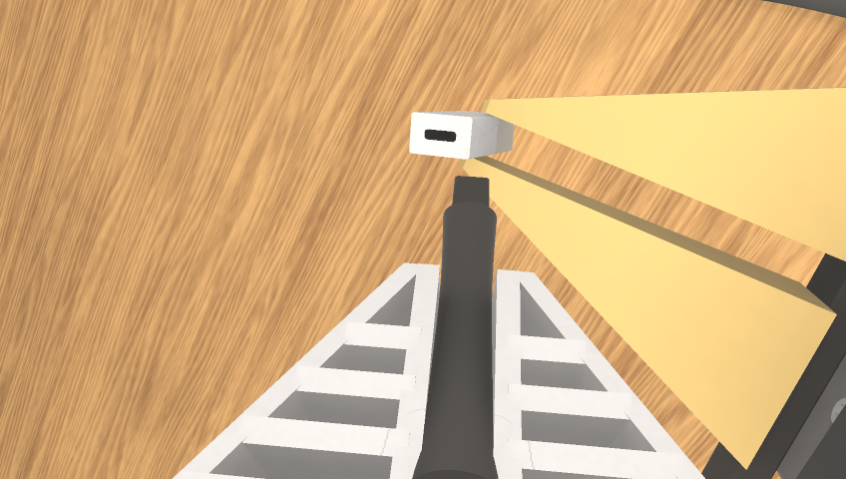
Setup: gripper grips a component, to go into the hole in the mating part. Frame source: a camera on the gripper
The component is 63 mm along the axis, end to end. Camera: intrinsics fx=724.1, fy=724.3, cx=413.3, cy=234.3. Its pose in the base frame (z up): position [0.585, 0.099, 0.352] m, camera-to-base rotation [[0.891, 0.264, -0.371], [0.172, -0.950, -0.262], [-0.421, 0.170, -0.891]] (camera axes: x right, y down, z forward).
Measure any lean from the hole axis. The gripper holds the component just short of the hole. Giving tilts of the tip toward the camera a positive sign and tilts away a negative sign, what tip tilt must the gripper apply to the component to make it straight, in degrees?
+15°
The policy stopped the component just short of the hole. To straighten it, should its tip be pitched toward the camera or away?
Its tip should be pitched toward the camera.
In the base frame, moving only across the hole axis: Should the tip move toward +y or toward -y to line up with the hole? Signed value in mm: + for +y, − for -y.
5
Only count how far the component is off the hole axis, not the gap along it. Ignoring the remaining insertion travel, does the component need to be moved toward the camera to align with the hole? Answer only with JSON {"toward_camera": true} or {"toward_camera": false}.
{"toward_camera": false}
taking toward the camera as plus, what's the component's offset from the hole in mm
+6 mm
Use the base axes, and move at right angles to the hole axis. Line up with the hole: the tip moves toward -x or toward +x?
-x
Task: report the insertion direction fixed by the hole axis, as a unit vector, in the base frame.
[0.00, -0.01, -1.00]
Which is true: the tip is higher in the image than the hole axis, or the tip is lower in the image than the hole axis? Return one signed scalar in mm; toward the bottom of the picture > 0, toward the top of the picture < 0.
8
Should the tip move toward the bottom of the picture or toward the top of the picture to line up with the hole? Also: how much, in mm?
8 mm up
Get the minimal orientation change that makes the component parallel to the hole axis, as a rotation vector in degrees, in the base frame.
[-16, -22, 0]
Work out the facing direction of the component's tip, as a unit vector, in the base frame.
[-0.37, 0.26, -0.89]
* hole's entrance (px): (440, 135)
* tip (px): (472, 180)
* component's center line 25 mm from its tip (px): (467, 262)
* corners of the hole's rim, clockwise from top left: (424, 128), (456, 131), (455, 142), (424, 139)
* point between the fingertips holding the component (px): (466, 290)
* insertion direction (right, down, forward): [0.42, -0.16, 0.89]
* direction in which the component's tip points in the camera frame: [0.09, -0.49, 0.87]
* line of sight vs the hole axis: 23°
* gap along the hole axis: 5 mm
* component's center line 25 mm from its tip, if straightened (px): (404, 198)
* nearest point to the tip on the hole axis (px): (427, 136)
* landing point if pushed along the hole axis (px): (482, 177)
